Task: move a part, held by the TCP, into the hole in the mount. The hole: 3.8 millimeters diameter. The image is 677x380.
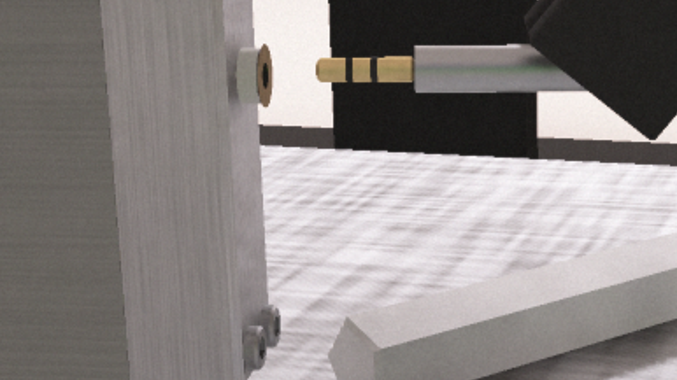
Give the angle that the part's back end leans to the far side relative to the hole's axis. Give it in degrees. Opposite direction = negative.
6
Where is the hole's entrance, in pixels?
(265, 75)
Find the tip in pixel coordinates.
(316, 70)
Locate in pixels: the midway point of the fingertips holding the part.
(584, 78)
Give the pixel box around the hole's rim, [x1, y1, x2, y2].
[262, 62, 268, 89]
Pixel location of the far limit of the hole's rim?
(268, 75)
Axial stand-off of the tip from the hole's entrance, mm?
7.9 mm
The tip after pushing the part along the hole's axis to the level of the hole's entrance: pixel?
(261, 70)
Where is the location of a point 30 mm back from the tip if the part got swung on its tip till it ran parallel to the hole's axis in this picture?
(528, 70)
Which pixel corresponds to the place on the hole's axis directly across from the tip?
(319, 75)
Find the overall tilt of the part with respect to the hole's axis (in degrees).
6°
